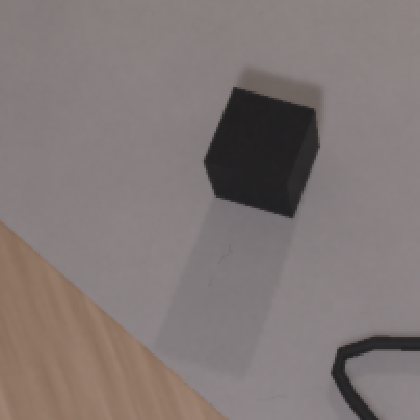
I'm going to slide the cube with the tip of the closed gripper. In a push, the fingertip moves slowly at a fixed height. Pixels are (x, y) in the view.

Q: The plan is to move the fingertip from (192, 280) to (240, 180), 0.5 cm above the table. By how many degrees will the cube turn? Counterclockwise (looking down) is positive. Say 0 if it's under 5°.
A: -20
